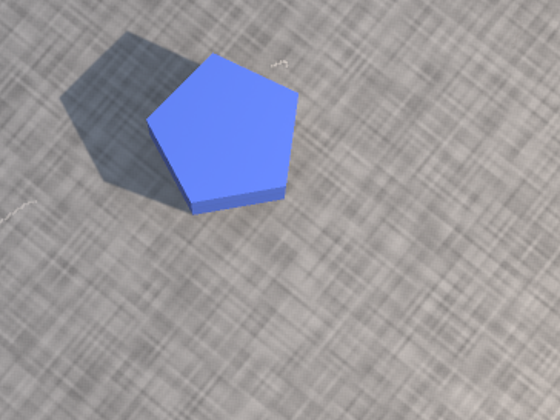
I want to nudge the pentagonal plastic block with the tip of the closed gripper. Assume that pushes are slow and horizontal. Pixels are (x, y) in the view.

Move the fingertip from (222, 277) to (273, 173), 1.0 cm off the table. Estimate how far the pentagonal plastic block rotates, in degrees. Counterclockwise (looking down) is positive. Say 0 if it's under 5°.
26
